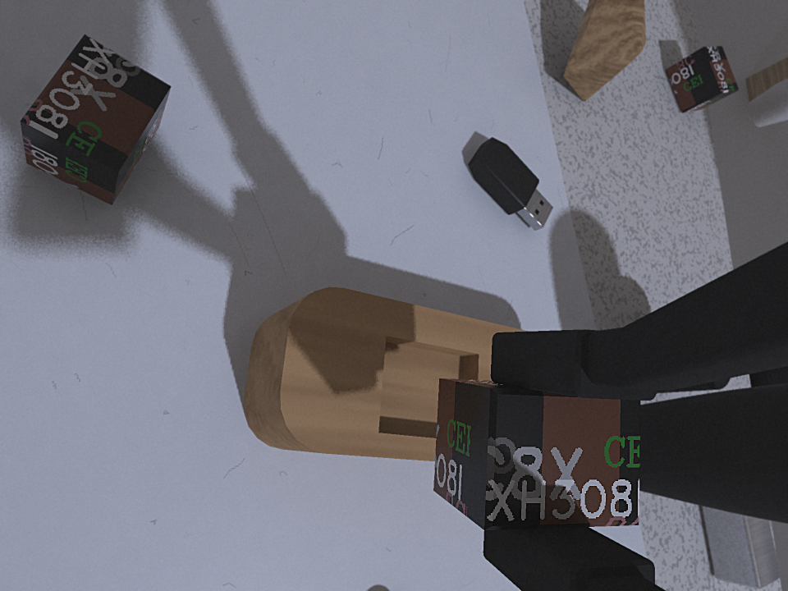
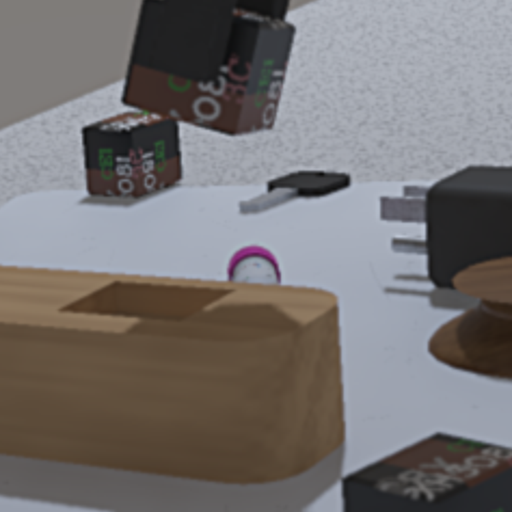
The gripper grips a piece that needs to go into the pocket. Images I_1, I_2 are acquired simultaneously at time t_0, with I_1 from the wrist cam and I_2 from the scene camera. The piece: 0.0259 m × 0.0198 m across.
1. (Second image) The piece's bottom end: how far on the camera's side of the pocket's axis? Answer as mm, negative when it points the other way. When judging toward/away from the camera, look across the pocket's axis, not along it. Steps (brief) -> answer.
The second image: leading end at (196, 118), pocket at (146, 300)
The first image: leading end at (499, 434), pocket at (432, 390)
Let g be the gap along the axis, d the offset away from the second image's camera, and s the offset to the right in the second image
s ≈ 13.3 mm
In the second image it looks 35.8 mm out along the axis: 0.96 g + 0.27 d = 35.8
In the first image it looks 9.4 mm across the axis (down is positive): 0.94 d + 0.33 s = 9.4
Solving: g = 35.8 mm, d = 5.3 mm
Answer: -5.3

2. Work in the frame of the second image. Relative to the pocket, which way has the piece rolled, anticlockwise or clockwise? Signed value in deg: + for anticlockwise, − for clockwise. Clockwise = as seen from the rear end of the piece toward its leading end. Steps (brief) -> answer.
Across its leading end, its midline runs from (144, 103) to (250, 134)
Matched to the pocket, that would run from (146, 103) to (248, 134)
So it's rolled about 5° anticlockwise
Answer: 5

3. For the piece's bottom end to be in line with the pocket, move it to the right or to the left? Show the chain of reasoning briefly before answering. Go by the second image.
Leading end at (196, 118), pocket at (146, 300)
Gap along the axis ≈ 35.8 mm
Pushed straight in, it lands at (209, 288)
Its miss has a component of 64.1 px to the right
Scale that way ≈ 4.82 px/mm
Offset = 64.1 / 4.82 = 13.3 mm
Answer: left

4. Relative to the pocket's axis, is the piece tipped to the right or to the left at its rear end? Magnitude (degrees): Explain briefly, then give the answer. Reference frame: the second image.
Leading end at (196, 118)
10 mm back along its center line: (207, 70)
If it were straight, that would be at (192, 69)
The difference has a component of 14.5 px to the right
At about 4.96 px/mm, that's 14.5 / 4.96 = 2.9 mm
Its rear end leans asin(2.9 / 10) = 17° that way, so its leading end points to the left
Answer: 17° right
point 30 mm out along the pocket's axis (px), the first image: (513, 381)
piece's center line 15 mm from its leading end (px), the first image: (542, 449)
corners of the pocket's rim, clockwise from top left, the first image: (386, 335), (478, 354), (476, 442), (378, 432)
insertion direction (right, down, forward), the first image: [-0.51, 0.21, 0.84]
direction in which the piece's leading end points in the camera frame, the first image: [-0.27, 0.08, 0.96]
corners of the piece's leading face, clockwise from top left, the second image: (124, 105), (162, 101), (267, 131), (232, 136)
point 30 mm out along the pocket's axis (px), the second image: (133, 157)
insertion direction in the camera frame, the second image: [0.09, 0.95, 0.31]
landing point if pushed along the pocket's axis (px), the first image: (400, 433)

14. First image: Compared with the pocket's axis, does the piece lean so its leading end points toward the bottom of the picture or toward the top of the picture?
up

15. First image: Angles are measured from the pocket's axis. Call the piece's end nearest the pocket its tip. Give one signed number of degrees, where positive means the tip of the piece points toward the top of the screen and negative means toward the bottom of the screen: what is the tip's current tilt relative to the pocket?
8
